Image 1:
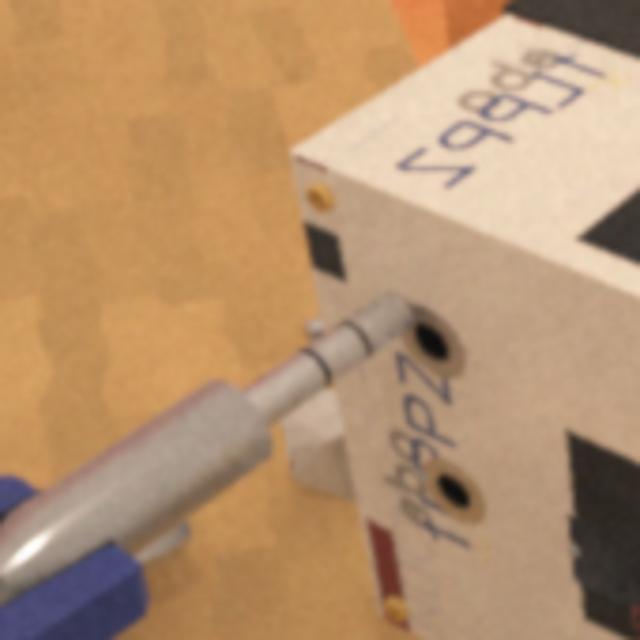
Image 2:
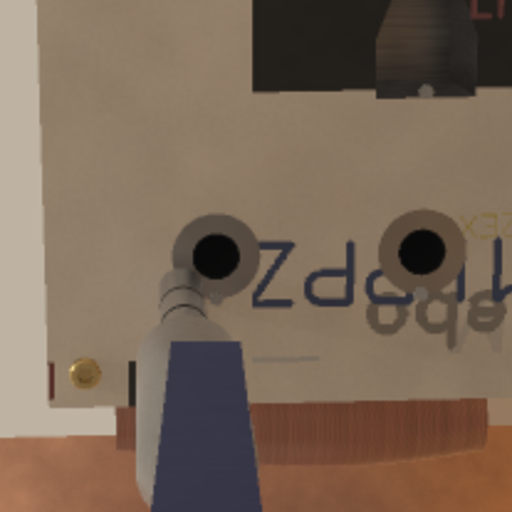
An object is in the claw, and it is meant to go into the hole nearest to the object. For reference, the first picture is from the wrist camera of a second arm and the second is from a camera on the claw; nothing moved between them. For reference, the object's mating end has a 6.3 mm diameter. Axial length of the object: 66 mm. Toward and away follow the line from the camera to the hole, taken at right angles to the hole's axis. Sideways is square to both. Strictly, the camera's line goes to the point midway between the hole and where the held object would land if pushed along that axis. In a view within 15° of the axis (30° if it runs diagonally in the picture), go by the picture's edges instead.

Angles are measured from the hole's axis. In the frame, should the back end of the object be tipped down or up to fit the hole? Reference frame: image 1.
down

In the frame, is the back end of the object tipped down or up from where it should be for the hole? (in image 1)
up

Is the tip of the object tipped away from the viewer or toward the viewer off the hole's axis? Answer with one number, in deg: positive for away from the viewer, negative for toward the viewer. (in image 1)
0
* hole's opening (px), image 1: (431, 342)
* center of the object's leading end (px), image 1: (401, 307)
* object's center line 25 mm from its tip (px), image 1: (267, 400)
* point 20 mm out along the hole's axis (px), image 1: (332, 420)
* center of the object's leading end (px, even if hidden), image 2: (180, 286)
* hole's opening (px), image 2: (216, 256)
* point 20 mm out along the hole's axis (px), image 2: (227, 298)
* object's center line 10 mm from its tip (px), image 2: (182, 310)
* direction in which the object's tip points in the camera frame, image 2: [-0.01, -0.23, 0.97]
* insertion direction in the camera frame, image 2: [-0.02, -0.20, 0.98]
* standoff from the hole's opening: 1.0 mm
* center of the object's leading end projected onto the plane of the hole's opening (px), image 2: (180, 284)
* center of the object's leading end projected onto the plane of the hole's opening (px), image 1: (405, 304)
